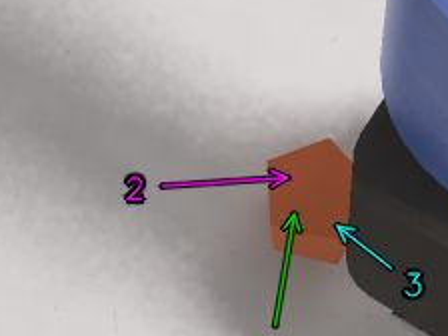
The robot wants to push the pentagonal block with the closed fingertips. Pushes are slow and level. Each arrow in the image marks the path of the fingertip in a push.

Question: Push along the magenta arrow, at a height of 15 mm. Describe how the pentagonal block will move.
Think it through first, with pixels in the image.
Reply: The push goes from [162, 186] to [287, 177].
In the image, it goes mostly right.
The center of mass is at [315, 202].
The push's line passes above the center of mass.
Pushing right, above the center of mass, turns it clockwise.
Answer: It slides, and turns clockwise by about 35° (seen from above).
